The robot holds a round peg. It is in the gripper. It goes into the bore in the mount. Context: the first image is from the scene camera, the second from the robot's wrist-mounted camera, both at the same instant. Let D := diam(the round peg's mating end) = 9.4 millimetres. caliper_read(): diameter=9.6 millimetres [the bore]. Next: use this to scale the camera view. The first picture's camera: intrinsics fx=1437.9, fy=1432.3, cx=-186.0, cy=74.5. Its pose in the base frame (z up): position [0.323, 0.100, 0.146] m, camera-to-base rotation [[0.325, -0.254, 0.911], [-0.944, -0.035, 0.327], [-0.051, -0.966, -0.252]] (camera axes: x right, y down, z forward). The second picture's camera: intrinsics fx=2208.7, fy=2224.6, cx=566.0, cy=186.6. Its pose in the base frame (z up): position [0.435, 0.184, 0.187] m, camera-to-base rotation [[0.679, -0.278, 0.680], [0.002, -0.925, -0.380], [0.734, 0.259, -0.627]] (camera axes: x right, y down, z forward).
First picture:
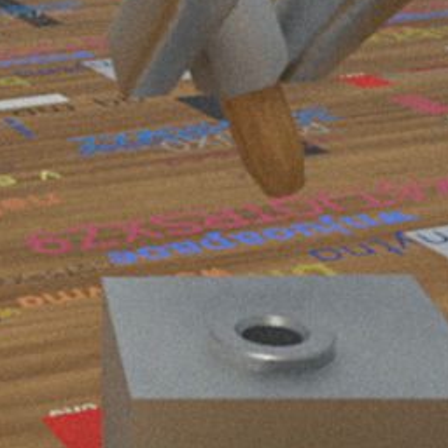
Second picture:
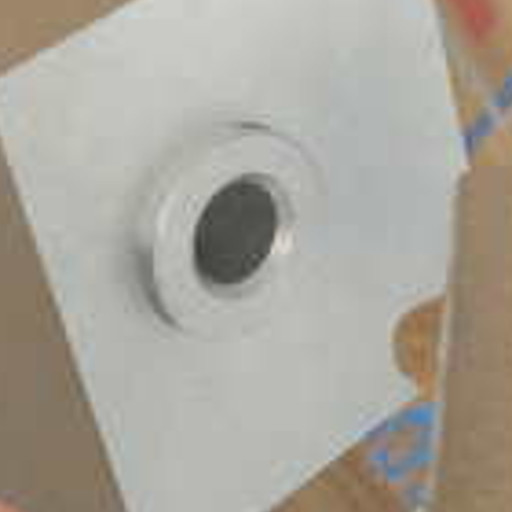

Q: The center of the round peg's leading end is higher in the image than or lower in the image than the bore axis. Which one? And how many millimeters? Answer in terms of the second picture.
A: 2.1 mm lower

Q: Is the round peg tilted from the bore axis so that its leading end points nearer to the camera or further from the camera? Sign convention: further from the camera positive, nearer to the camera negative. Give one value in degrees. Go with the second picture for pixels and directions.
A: 20

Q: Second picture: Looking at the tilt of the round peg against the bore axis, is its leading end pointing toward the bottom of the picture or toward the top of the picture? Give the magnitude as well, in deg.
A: 8° down

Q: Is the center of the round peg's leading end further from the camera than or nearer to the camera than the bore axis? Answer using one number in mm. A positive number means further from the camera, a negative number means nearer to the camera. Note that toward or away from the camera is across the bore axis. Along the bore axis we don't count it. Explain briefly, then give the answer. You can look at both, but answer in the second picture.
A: The second picture: leading end at (426, 343), bore at (244, 236)
The first picture: leading end at (284, 186), bore at (272, 330)
Let g be the gap along the axis, d the offset away from the second picture's camera, and s the offset downward in the second picture
s ≈ 2.1 mm
In the second picture it looks 17.0 mm out along the axis: 0.69 g + 0.72 d - 0.01 s = 17.0
In the first picture it looks 22.4 mm out along the axis: 0.91 g + 0.33 d - 0.25 s = 22.4
Solving: g = 25.5 mm, d = -0.8 mm
So: -0.8
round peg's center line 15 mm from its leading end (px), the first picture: (254, 105)
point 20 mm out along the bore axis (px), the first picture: (275, 215)
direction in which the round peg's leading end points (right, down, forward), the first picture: [0.41, 0.86, 0.32]
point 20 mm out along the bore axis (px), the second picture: (397, 302)
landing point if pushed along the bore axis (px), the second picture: (227, 255)
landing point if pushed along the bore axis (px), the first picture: (279, 336)

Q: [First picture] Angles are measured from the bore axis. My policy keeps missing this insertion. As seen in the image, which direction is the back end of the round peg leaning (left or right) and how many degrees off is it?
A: Left, 18 degrees
